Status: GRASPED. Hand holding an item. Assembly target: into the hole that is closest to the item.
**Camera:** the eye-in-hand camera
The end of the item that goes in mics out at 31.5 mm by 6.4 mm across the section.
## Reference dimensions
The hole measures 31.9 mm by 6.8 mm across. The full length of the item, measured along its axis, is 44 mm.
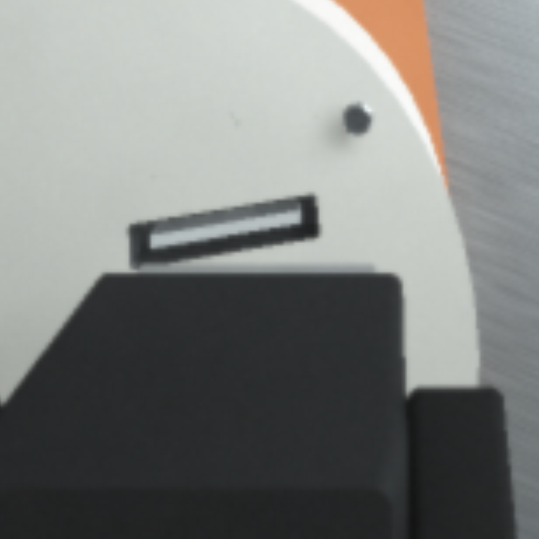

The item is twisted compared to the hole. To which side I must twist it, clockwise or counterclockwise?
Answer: Counterclockwise

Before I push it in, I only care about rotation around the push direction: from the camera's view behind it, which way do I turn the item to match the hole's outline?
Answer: Counterclockwise

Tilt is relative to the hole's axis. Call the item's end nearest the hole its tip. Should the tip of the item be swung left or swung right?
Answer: It should be swung left.

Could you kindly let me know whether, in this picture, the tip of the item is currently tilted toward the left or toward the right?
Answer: The tip is tilted toward the right.

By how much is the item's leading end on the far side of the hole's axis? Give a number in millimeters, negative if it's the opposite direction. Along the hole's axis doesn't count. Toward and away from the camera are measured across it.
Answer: -6.3

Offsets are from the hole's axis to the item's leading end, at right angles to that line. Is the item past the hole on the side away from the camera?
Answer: No

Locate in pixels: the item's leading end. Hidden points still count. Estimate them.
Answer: (257, 290)

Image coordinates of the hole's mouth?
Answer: (224, 231)

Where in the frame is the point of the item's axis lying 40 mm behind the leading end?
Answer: (180, 522)

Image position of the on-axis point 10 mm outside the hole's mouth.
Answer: (214, 255)

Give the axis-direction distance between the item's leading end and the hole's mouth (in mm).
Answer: 32.2 mm

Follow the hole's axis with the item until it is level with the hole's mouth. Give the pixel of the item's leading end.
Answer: (279, 206)

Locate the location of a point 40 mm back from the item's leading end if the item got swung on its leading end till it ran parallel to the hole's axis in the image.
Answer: (203, 504)
